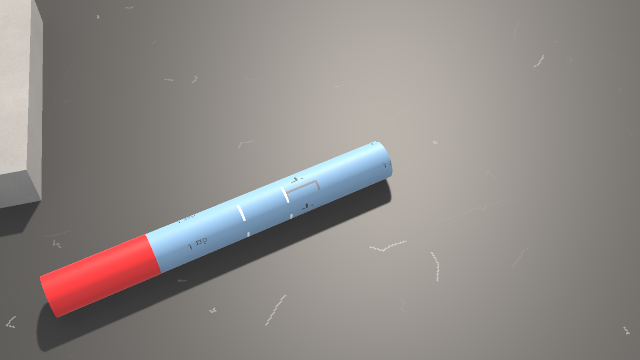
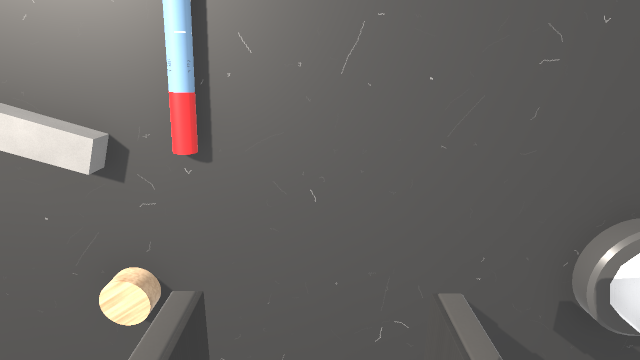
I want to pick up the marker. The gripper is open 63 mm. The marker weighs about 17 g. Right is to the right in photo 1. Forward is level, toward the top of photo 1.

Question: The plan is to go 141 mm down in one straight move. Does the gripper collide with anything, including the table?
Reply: No.
